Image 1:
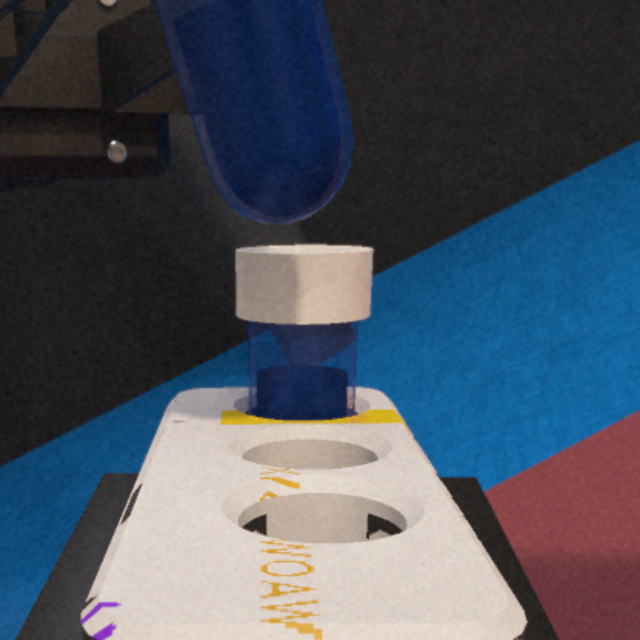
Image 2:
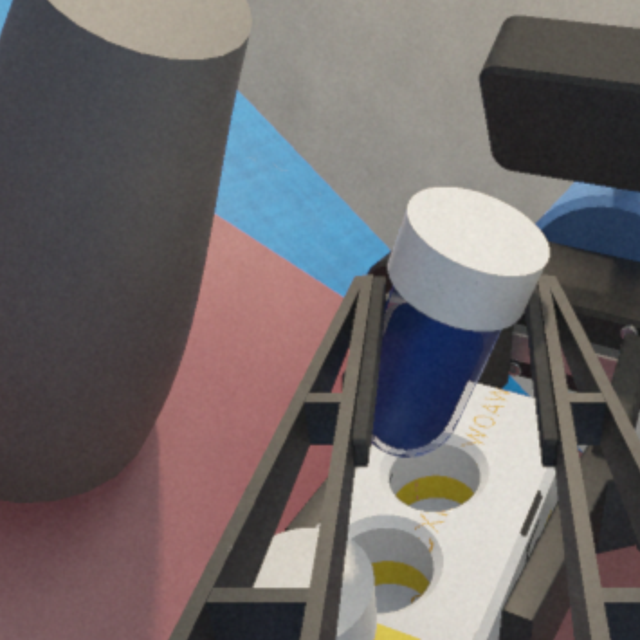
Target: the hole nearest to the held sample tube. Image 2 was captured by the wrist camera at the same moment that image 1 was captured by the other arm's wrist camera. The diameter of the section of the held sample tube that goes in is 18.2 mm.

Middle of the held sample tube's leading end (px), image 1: (298, 218)
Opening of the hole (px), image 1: (309, 445)
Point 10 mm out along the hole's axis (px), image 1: (311, 375)
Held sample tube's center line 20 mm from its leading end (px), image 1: (250, 44)
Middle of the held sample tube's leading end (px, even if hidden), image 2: (393, 439)
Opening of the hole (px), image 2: (382, 562)
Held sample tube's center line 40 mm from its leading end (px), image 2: (468, 255)
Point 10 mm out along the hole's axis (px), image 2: (379, 527)
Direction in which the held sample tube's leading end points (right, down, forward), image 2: [-0.32, 0.78, 0.54]
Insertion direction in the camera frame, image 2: [0.00, 0.82, 0.57]
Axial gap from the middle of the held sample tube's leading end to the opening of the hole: 31 mm
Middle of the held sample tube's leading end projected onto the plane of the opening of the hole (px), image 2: (399, 554)
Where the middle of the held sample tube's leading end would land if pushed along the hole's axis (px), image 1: (295, 451)

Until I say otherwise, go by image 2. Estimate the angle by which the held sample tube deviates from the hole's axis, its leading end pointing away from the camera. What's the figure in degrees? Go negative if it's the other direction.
2.3

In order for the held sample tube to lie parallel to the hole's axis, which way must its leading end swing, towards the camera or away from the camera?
Towards

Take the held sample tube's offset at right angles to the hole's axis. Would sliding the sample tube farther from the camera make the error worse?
Yes

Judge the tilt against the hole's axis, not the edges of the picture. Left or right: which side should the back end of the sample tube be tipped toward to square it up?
Left
